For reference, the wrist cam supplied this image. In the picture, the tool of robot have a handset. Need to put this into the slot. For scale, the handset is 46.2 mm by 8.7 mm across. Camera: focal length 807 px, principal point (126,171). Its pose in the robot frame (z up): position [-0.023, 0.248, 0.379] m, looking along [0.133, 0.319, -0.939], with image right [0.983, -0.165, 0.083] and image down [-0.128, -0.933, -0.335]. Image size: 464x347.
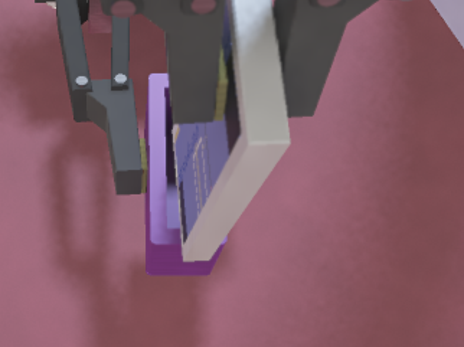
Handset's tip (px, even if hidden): (190,194)
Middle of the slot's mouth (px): (186,155)
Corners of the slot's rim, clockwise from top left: (164,87), (204,87), (210,228), (167,227)
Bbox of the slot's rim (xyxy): [164, 87, 210, 228]
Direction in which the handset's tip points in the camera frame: [-0.05, 0.32, 0.95]
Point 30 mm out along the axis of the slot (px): (194,120)
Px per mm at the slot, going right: 2.9
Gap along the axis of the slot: 0.9 mm
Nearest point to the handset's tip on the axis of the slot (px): (186,154)
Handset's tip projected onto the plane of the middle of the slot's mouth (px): (189,194)
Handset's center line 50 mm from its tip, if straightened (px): (205,138)

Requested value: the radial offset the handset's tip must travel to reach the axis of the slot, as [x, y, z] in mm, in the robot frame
[1.6, 14.3, -0.1]

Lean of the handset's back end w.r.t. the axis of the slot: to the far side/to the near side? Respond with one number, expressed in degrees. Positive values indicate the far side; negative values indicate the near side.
-0.6

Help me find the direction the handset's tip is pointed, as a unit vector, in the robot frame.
[0.03, 0.01, -1.00]

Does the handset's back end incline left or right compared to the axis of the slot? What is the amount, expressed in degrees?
Right, 2.6 deg

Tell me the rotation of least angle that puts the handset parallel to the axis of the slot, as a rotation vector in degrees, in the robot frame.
[-2, -2, 0]

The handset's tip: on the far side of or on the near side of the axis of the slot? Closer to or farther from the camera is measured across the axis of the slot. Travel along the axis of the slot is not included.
Near side

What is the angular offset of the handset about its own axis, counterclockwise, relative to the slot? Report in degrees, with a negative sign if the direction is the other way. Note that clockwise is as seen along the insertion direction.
+3.4

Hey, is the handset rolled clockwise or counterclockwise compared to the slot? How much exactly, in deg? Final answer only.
Counterclockwise, 3.4 deg

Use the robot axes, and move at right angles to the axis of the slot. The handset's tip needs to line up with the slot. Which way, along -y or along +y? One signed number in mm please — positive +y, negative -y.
+14.3

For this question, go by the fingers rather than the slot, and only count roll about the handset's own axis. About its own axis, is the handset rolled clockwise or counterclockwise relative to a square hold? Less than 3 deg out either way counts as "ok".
ok
